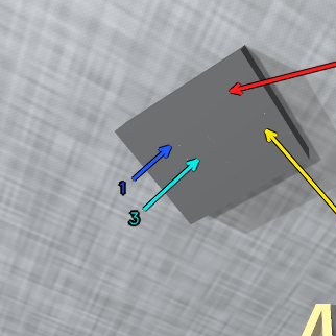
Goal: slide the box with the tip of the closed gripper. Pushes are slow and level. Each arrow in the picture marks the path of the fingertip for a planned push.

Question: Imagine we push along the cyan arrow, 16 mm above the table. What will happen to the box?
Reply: It slides along with almost no turn.
